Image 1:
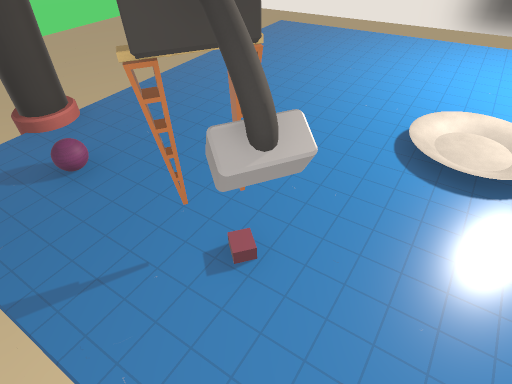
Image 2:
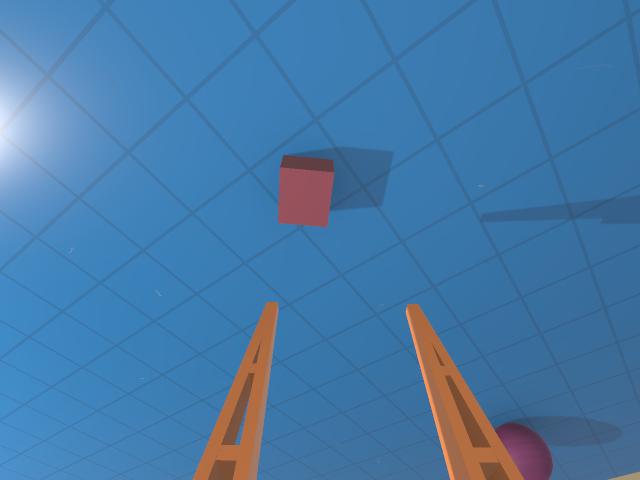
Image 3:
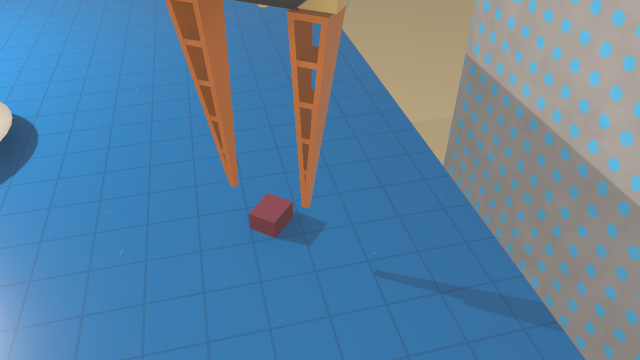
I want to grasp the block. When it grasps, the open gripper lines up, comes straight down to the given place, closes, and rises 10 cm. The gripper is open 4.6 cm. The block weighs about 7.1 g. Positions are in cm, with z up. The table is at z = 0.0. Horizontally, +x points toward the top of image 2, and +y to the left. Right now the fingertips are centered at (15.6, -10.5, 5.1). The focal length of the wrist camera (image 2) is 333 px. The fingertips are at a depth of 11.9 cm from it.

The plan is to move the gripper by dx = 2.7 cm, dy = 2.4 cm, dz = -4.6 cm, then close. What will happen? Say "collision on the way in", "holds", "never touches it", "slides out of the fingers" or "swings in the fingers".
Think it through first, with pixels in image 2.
Open fingertips: (230, 183) and (337, 185)
Their height above the table: 0.5 cm
Way in: clear.
The fingers overlap it by 1.0 cm from their tips.
Width at the pads: 2.0 cm
Once gripped, the pads press on it head-on.
Weight: about 7.1 g
Center of mass: (305, 191), 0.2 cm horizontally from the middle of where it's gripped
The pads can hold that.
Answer: holds

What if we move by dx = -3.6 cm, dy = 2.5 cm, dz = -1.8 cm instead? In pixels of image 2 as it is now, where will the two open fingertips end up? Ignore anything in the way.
(234, 335) and (334, 337)

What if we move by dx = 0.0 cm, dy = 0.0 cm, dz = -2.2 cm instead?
(282, 267) and (393, 269)
